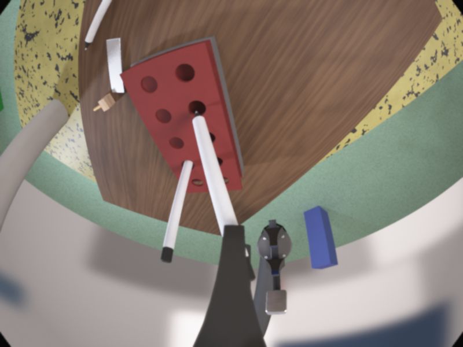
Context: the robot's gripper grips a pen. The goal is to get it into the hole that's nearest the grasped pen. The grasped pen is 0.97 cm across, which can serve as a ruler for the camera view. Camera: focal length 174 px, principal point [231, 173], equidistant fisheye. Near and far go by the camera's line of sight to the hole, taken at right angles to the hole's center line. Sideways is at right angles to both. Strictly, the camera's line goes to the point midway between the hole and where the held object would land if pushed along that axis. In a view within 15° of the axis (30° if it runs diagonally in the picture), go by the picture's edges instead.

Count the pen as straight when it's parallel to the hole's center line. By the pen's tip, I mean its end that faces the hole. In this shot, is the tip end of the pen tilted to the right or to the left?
It's tilted to the left.
